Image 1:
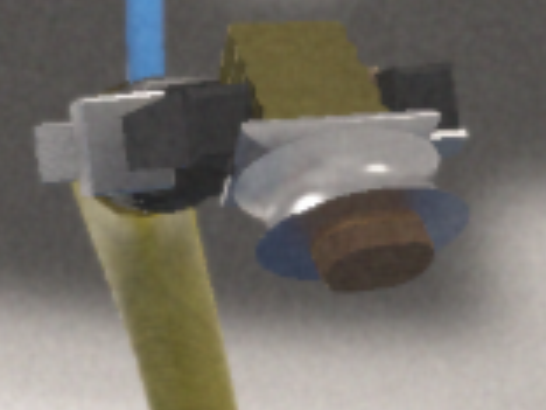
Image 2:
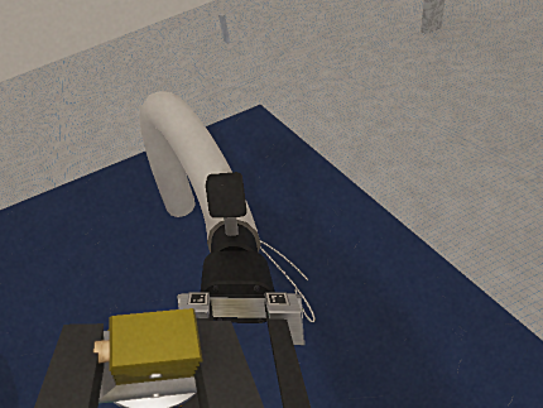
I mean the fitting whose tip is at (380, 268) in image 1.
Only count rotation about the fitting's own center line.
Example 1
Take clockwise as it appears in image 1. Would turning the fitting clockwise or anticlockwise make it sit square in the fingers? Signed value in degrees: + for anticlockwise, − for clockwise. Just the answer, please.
4
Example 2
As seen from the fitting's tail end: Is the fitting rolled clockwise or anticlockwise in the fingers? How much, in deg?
anticlockwise, 4 degrees
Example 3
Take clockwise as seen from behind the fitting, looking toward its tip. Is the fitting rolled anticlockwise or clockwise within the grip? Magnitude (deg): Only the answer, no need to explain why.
anticlockwise, 4 degrees
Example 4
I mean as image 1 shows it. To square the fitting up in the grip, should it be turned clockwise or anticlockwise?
anticlockwise
